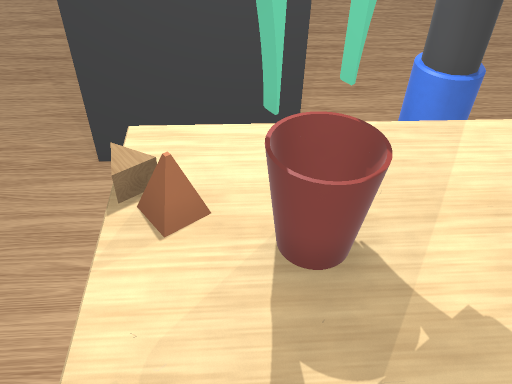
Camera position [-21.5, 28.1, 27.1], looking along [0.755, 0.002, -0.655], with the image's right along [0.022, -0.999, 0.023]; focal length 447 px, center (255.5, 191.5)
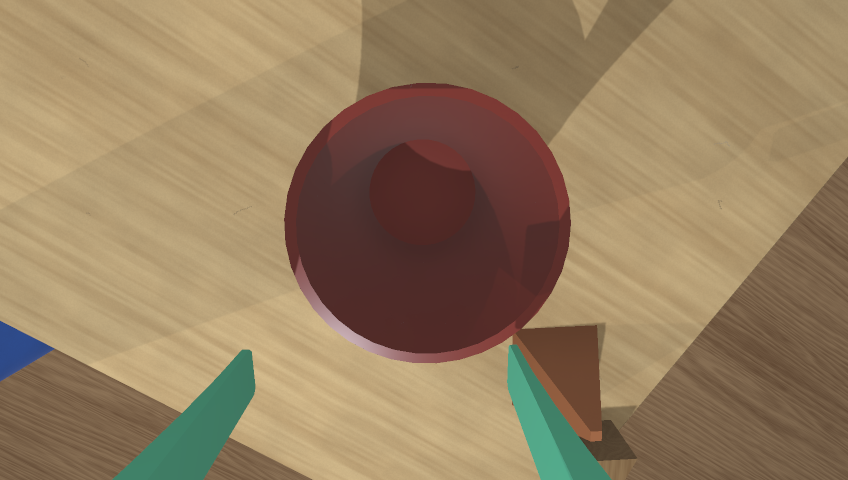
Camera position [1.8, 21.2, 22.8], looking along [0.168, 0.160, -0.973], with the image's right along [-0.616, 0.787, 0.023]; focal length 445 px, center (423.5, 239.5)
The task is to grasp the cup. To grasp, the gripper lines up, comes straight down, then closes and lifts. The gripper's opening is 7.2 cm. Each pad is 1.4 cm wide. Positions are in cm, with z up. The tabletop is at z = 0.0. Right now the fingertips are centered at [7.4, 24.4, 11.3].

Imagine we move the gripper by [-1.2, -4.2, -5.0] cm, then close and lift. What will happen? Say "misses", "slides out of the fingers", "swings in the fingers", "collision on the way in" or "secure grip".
secure grip
